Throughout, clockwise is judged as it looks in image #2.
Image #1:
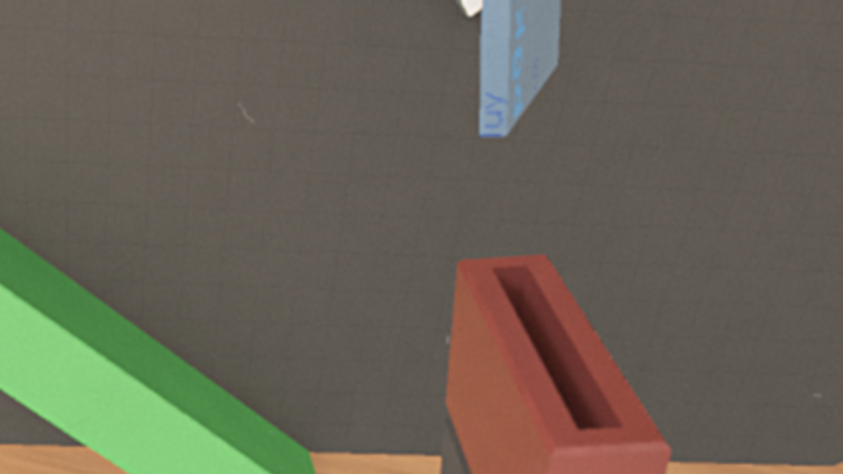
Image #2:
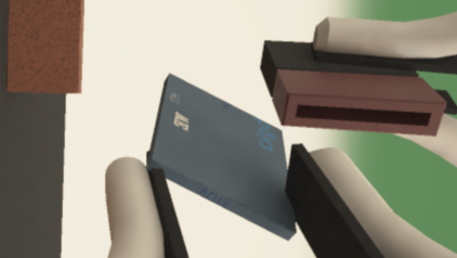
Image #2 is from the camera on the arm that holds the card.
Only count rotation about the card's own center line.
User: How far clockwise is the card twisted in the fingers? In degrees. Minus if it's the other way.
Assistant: 27
